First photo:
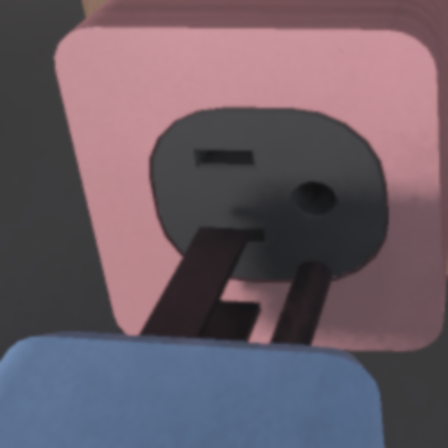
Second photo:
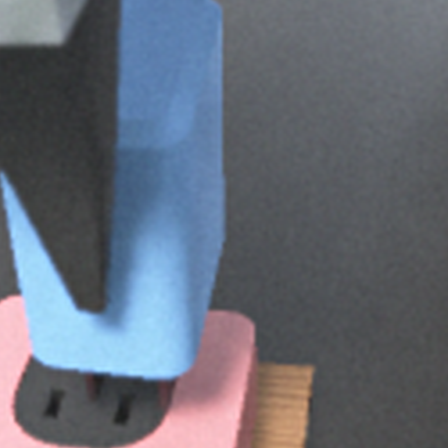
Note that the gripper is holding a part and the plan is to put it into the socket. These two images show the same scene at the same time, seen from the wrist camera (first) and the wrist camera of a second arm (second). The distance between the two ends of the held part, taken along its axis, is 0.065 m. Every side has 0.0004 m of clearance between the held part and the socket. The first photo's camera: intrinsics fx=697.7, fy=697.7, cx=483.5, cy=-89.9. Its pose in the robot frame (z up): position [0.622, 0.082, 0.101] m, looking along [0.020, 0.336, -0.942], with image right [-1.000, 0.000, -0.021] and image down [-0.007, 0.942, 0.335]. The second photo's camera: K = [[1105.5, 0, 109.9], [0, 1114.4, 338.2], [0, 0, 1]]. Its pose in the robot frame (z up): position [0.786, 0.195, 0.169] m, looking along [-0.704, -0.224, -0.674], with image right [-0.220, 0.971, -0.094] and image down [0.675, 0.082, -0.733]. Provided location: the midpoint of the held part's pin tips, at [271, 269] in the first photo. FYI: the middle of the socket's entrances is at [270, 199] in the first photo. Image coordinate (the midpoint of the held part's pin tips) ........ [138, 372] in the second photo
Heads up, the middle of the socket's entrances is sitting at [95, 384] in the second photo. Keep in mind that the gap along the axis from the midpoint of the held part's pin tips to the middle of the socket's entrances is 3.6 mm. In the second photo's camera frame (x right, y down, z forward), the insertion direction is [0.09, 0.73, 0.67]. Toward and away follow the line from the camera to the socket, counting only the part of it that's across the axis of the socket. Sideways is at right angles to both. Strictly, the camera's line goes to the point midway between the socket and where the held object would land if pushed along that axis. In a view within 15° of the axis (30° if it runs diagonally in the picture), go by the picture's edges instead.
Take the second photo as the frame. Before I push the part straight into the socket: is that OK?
Not yet. Swing the part's tail end 3 degrees away from the camera, pivoting on its tip. Move the part 8 mm left and 2 mm away from the camera. Then push it straight in.
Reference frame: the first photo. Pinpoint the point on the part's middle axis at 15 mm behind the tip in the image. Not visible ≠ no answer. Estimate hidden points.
[223, 383]
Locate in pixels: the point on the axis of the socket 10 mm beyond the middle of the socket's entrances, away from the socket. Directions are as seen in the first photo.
[243, 261]
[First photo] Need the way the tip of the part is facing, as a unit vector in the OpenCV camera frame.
[0.06, -0.36, 0.93]
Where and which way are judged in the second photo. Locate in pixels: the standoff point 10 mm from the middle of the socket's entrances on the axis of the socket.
[89, 343]
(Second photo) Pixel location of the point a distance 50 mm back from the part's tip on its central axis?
[118, 136]
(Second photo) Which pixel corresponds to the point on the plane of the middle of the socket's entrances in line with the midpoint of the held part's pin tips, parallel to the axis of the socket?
[139, 387]
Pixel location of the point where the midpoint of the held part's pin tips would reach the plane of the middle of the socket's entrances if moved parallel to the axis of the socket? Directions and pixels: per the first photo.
[279, 247]
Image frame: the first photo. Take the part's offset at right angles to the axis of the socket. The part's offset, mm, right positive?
3 mm
